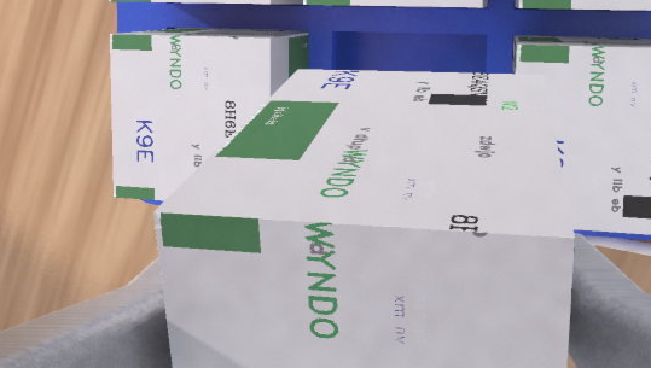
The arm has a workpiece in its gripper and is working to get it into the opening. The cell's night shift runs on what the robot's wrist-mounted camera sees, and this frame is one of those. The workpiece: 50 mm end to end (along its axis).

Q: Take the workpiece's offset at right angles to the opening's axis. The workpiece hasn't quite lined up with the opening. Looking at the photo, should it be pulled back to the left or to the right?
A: It should be pulled back to the left.
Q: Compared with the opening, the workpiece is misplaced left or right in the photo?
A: Right
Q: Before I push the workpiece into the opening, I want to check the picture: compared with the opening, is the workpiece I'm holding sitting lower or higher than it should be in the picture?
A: lower
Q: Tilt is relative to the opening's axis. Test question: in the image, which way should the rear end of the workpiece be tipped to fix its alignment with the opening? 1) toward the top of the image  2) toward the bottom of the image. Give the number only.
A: 1
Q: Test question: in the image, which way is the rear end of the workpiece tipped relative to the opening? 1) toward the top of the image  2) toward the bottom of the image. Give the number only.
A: 2
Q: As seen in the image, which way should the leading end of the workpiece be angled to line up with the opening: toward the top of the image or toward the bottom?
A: bottom
